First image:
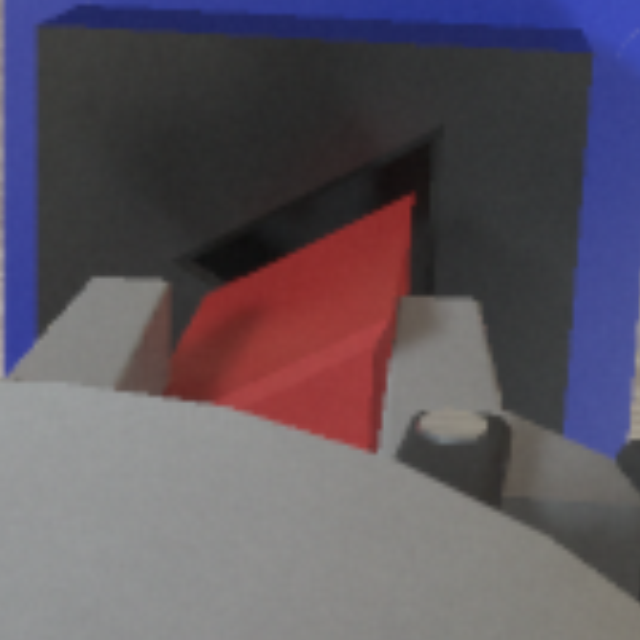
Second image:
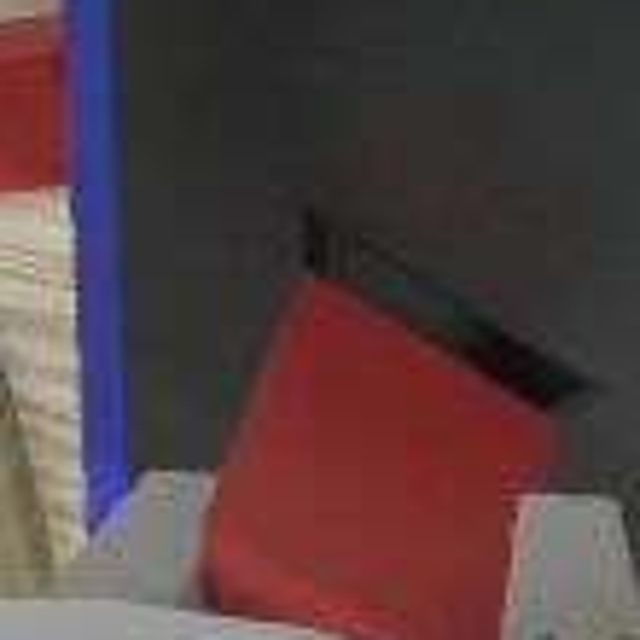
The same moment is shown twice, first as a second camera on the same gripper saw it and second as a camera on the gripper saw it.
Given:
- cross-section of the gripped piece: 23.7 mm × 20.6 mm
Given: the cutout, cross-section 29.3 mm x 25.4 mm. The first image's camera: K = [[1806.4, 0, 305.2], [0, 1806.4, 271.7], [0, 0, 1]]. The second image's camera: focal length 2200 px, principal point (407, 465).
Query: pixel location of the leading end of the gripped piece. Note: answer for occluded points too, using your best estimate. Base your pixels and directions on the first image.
(339, 301)

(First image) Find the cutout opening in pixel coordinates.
(346, 271)

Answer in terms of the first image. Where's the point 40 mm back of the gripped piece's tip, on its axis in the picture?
(304, 428)

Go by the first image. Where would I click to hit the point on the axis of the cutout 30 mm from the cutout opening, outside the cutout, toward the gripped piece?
(322, 351)

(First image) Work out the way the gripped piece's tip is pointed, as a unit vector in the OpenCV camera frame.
[0.09, -0.24, 0.97]

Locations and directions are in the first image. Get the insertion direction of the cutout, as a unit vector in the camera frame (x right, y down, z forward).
[0.09, -0.24, 0.97]

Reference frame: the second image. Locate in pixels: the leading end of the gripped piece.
(387, 402)

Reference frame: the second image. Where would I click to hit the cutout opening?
(396, 380)

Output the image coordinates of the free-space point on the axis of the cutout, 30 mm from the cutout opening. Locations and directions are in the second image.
(355, 538)

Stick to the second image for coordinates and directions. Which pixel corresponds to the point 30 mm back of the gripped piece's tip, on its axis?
(342, 570)

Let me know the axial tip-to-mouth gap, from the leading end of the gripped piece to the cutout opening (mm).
7.6 mm

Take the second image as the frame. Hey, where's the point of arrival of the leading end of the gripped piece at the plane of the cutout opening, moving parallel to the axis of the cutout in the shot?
(397, 367)

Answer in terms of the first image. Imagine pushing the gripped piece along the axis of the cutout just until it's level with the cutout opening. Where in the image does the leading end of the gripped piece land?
(345, 282)

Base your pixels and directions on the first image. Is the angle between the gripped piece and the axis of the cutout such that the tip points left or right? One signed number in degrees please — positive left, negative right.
0

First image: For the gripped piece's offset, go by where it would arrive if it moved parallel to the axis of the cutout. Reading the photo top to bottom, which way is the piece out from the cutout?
Toward the bottom

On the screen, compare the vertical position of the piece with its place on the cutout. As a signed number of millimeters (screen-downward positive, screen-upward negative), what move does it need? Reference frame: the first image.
-1.2 mm

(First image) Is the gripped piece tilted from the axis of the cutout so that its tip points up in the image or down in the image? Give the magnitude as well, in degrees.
0°
